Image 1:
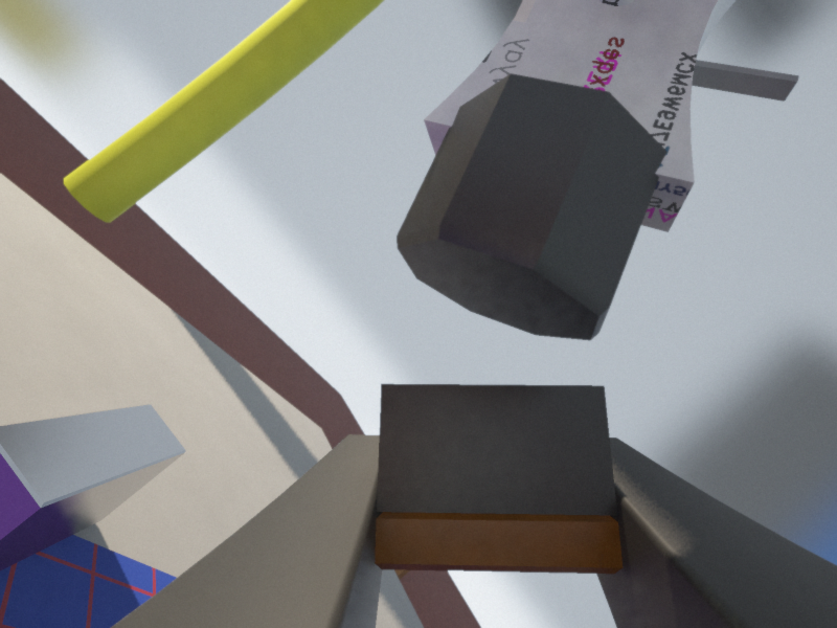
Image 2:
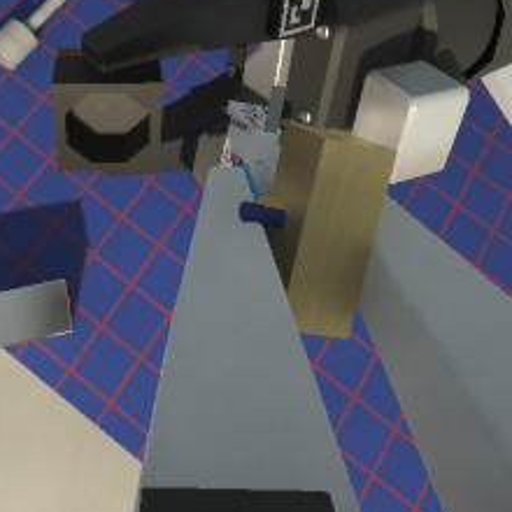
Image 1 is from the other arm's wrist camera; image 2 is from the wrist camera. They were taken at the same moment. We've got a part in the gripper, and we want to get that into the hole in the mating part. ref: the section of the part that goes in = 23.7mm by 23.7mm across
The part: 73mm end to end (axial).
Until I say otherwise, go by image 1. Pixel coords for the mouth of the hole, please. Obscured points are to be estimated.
(481, 399)
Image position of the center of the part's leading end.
(494, 294)
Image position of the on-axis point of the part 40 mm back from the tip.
(613, 18)
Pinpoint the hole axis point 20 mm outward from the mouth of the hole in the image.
(478, 290)
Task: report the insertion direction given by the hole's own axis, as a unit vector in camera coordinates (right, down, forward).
[-0.01, 0.95, -0.30]
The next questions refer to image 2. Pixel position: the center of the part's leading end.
(221, 147)
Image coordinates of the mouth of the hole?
(108, 129)
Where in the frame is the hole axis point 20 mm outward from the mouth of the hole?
(106, 171)
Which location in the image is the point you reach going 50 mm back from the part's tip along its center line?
(284, 199)
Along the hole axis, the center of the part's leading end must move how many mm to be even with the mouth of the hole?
7.4 mm
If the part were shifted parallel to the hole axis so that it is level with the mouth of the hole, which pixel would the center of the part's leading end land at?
(217, 133)
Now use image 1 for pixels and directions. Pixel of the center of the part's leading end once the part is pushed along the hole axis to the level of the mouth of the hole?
(497, 358)
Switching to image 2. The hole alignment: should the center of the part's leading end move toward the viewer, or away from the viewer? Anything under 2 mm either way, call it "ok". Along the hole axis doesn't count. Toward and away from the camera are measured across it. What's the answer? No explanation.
Toward
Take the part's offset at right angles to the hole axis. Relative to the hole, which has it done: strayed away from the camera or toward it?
away
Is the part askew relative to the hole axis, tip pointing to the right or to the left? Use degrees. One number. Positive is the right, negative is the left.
-8
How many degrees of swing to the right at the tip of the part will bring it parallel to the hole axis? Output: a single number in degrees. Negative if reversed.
8
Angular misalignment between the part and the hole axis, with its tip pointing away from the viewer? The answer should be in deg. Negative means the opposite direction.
23
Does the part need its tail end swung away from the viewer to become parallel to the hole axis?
Yes
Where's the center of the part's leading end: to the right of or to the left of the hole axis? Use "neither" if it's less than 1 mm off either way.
Right
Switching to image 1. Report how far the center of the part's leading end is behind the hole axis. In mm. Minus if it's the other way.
-32.8
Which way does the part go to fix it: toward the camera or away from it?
Away from the camera, 32.8 mm.
